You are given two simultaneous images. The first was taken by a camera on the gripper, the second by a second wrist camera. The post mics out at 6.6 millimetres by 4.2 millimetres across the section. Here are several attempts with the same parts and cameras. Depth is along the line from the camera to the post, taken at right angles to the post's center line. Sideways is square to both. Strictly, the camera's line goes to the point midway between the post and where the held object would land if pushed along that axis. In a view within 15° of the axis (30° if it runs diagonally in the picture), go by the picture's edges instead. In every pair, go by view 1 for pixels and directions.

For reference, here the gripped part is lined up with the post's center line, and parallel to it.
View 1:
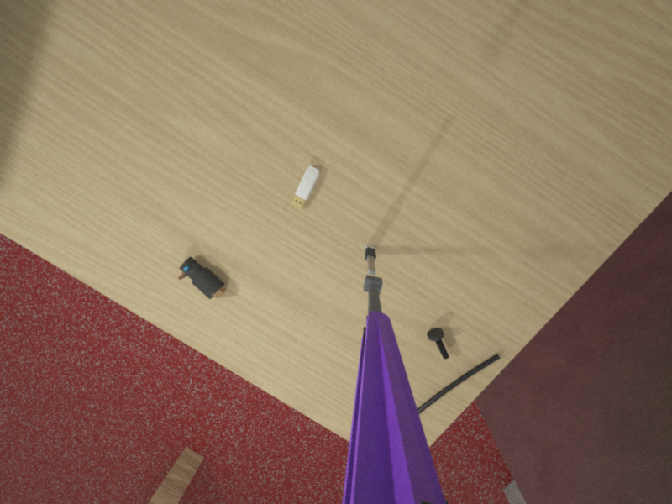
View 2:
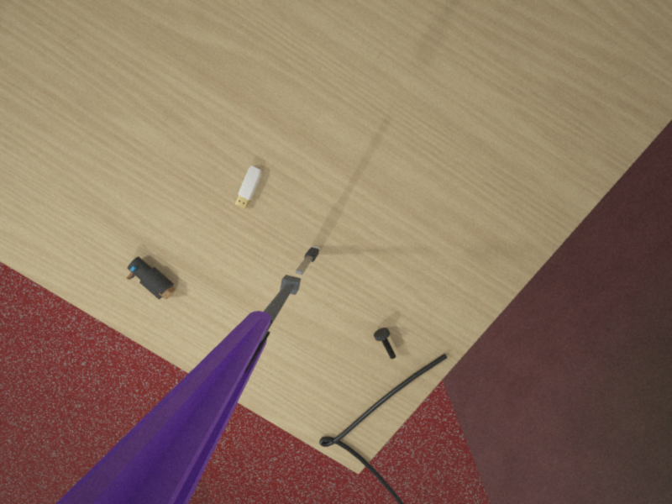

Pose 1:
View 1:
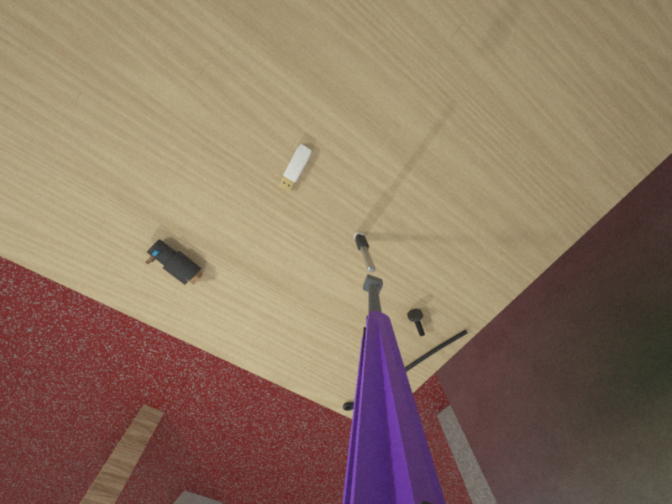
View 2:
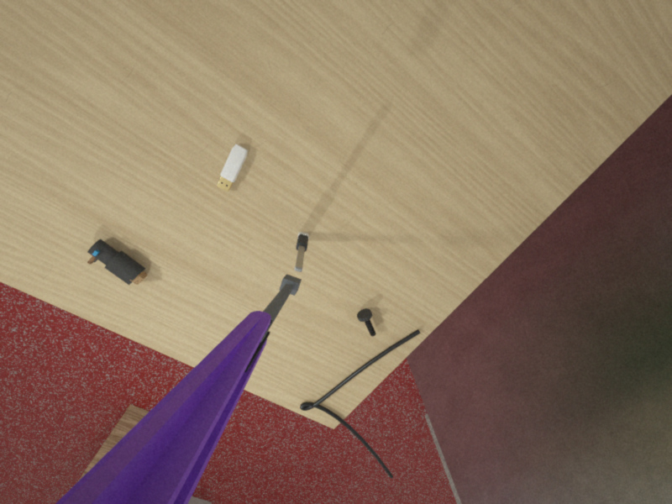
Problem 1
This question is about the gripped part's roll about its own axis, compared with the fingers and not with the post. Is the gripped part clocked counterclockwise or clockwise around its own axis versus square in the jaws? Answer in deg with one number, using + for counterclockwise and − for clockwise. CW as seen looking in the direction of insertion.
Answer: -6
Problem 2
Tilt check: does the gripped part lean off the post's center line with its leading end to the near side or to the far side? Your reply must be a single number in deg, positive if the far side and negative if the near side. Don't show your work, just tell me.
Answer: 12
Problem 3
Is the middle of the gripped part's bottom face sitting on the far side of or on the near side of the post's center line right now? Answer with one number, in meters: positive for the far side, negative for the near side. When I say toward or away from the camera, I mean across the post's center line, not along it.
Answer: -0.002
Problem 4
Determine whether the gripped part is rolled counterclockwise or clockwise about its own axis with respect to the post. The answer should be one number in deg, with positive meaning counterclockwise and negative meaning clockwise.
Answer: -2
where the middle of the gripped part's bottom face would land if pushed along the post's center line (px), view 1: (368, 269)
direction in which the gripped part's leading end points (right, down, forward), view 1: [0.10, -0.23, 0.97]

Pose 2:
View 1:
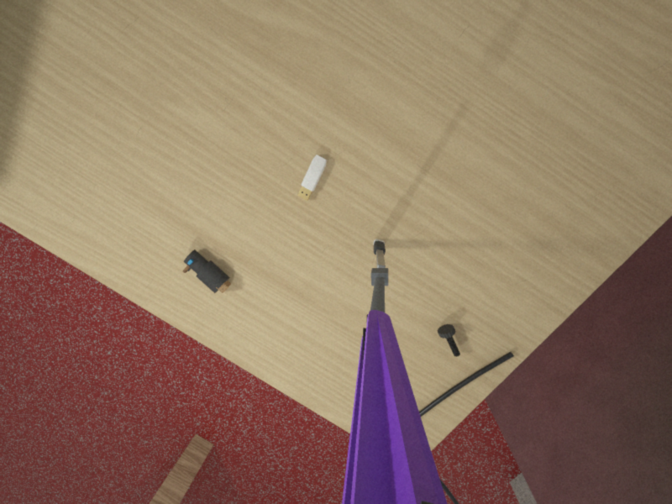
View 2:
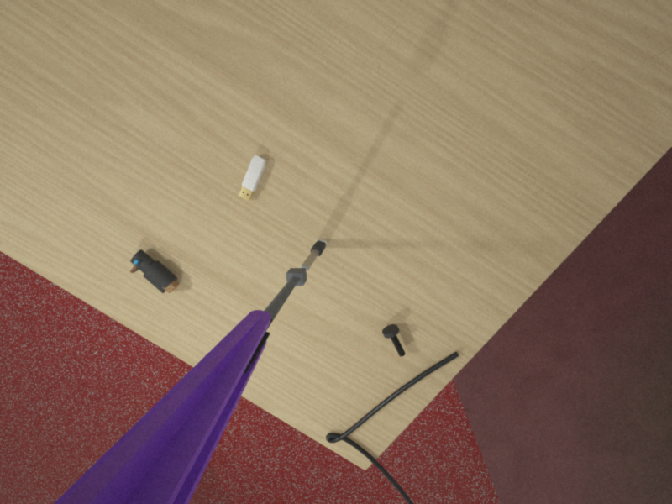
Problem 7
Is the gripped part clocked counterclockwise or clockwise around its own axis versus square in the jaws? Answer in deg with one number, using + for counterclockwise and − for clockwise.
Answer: 16
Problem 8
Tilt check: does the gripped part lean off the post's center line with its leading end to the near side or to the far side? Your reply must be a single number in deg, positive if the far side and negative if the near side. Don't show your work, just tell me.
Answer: -3
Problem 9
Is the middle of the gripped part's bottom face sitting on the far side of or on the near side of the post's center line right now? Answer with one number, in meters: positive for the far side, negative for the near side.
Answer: 0.000
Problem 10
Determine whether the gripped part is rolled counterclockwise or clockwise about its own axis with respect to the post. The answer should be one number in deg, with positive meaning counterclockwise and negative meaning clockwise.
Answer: 16
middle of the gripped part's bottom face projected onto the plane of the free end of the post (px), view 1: (379, 267)
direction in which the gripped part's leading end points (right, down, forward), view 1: [0.17, -0.32, 0.93]
